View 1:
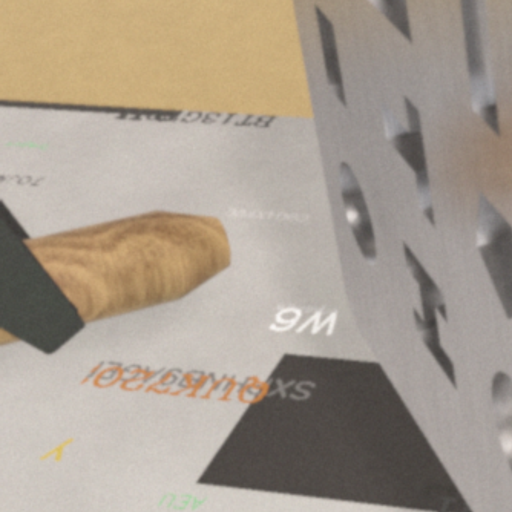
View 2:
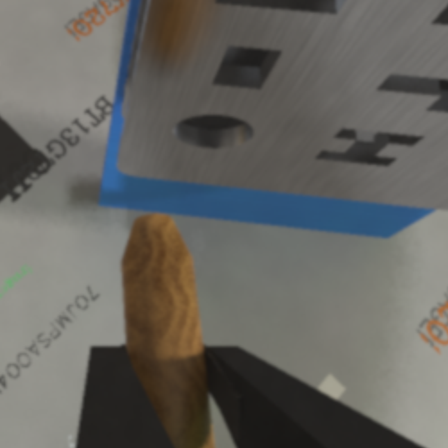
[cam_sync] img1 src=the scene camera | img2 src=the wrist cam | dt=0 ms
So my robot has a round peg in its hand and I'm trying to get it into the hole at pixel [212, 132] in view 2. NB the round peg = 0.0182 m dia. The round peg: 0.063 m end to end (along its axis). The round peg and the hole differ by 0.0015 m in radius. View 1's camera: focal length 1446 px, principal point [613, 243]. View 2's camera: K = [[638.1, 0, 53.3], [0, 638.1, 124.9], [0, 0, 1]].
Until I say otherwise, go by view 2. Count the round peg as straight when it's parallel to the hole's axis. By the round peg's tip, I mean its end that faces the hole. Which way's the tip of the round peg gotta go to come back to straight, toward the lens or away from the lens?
Toward
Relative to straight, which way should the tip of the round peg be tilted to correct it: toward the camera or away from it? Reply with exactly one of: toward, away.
toward
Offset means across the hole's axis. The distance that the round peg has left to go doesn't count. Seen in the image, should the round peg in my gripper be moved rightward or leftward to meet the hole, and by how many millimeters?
Rightward, 15 mm
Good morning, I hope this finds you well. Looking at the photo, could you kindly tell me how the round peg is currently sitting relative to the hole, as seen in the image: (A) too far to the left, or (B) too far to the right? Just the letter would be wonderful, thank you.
A
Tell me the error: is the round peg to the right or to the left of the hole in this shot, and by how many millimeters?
To the left, 15 millimeters
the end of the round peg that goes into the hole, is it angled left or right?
left
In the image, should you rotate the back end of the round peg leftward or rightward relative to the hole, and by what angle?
Leftward, 8°
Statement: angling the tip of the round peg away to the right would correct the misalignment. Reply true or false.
true
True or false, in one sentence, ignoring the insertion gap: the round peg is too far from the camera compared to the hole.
True, it is too far from the camera.
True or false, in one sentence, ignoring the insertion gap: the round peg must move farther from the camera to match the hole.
False, it must not move farther from the camera.
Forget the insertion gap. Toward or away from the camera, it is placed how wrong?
Too far away from the camera
